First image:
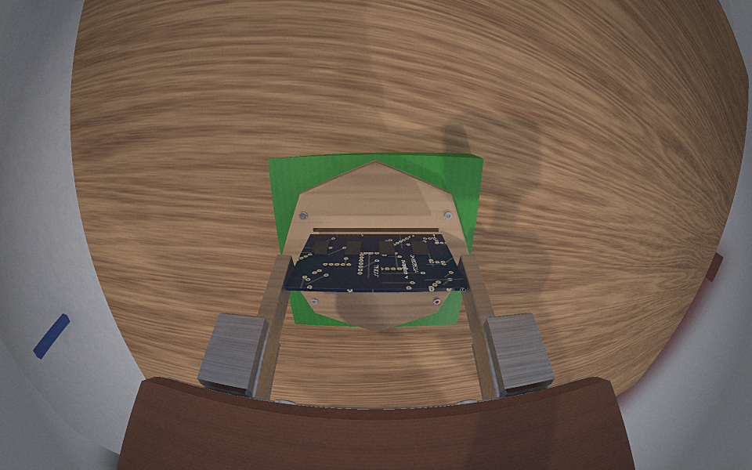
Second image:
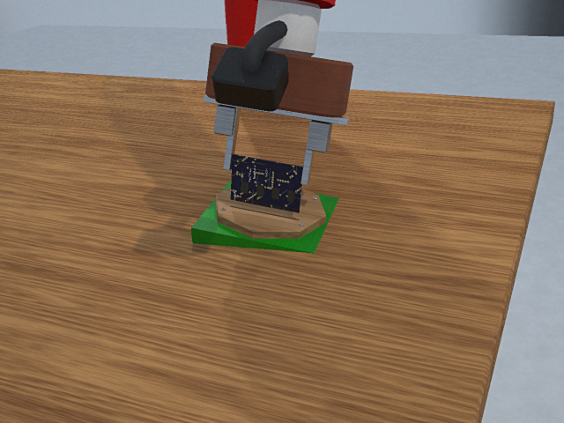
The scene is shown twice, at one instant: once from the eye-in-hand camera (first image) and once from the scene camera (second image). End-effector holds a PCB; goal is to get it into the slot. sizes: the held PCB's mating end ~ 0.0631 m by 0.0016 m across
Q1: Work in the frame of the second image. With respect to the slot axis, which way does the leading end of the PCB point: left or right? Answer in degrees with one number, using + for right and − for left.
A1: 0

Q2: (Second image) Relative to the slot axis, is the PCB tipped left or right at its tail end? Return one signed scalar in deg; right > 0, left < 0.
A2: 0
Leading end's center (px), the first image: [376, 235]
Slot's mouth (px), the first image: [375, 229]
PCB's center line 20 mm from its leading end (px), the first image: [376, 256]
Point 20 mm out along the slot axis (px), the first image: [375, 248]
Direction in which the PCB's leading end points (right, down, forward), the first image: [0.00, -0.42, 0.91]
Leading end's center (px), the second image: [264, 206]
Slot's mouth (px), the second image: [264, 213]
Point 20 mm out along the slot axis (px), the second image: [265, 192]
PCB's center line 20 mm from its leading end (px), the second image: [266, 185]
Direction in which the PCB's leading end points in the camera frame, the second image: [-0.07, 0.88, 0.47]
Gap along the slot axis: 7 mm
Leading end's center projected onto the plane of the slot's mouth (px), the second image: [264, 213]
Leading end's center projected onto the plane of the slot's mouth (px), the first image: [376, 229]
